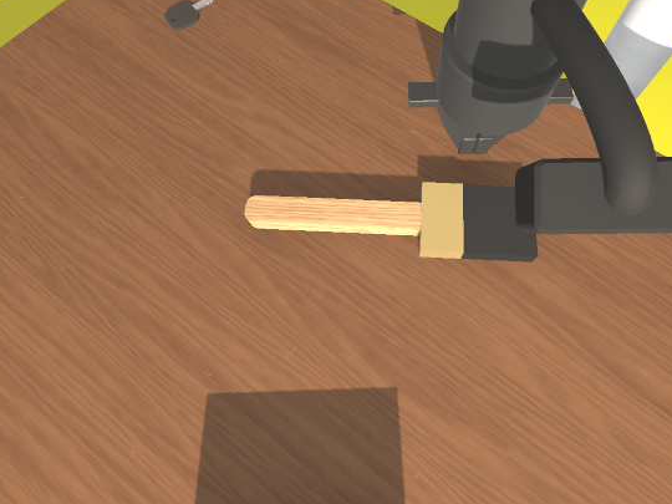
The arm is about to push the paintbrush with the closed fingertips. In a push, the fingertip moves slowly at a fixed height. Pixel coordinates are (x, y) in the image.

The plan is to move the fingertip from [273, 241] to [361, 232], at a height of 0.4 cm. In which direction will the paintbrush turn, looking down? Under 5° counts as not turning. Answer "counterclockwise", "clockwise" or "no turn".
no turn
